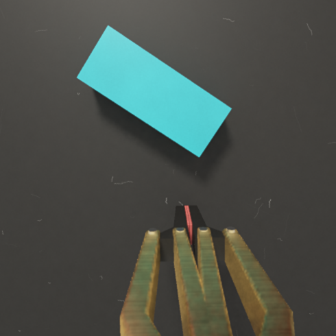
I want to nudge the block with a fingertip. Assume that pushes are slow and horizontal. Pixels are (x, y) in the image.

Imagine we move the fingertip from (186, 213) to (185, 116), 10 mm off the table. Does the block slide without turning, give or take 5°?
No
